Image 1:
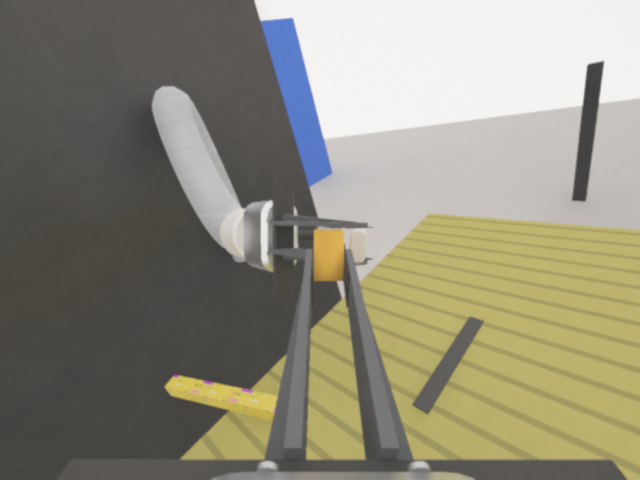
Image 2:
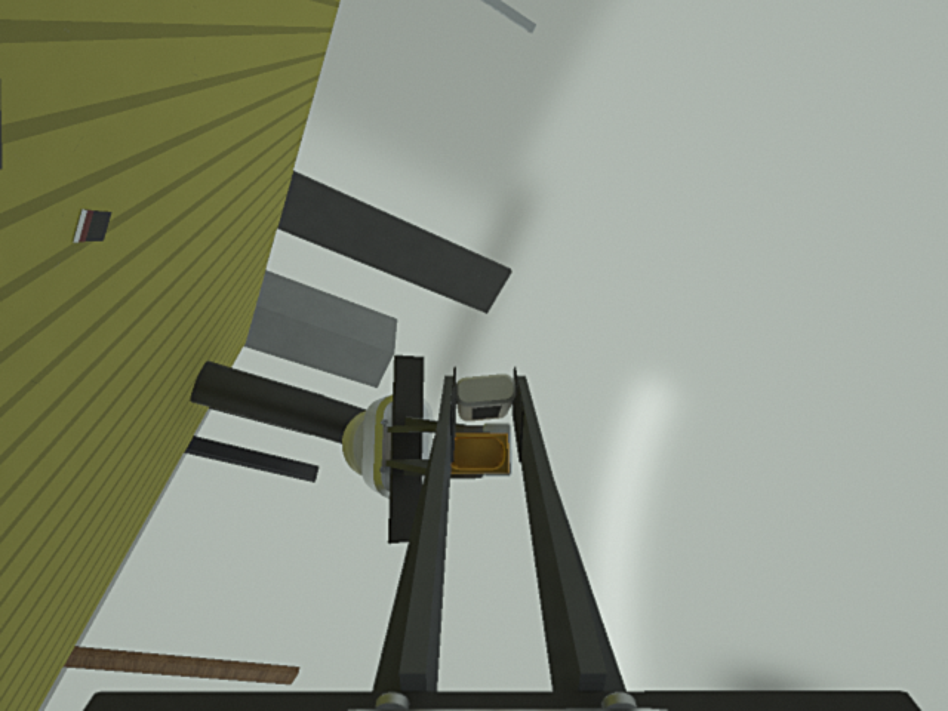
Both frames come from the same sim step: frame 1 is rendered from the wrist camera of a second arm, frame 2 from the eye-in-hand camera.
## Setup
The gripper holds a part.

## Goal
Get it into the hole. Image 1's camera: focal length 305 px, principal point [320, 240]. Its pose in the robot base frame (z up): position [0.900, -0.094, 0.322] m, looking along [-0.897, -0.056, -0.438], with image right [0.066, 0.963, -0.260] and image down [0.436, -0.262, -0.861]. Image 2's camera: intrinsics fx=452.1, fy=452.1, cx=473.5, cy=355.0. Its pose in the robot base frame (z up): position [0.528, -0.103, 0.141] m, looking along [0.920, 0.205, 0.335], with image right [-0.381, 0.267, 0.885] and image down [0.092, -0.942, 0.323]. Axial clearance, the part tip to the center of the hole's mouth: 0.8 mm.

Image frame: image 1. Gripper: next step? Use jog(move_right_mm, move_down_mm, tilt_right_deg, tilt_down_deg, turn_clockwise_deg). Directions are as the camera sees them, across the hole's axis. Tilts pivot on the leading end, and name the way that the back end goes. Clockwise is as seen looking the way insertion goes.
jog(-20.2, 3.2, -7, 0, 6)
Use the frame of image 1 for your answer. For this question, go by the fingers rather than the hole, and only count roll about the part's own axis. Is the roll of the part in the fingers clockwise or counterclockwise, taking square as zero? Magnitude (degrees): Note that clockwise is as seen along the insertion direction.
Counterclockwise, 5.5°
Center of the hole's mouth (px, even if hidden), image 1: [327, 251]
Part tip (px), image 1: [357, 246]
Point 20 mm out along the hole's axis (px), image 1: [327, 248]
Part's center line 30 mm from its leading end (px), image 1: [357, 243]
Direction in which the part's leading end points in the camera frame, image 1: [-0.13, 0.07, -0.99]
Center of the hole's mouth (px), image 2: [476, 453]
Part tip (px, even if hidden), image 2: [483, 408]
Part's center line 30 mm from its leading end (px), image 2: [485, 394]
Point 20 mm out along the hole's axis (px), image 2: [476, 455]
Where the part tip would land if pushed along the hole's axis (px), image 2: [483, 408]
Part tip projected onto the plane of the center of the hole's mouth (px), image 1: [357, 246]
